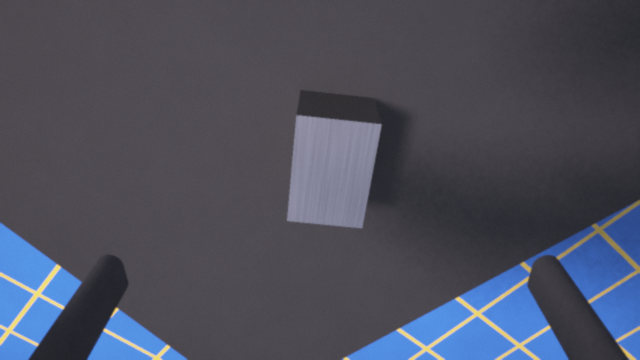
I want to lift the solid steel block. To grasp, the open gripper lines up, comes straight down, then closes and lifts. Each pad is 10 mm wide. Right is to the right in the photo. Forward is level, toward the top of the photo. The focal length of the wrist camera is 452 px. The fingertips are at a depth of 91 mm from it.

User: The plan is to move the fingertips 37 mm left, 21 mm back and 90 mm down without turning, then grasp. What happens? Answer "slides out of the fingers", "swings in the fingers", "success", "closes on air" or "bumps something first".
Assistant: bumps something first

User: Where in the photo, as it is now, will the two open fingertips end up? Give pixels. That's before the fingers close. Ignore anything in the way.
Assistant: (132, 162) and (334, 162)

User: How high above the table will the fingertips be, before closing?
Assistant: 14 mm
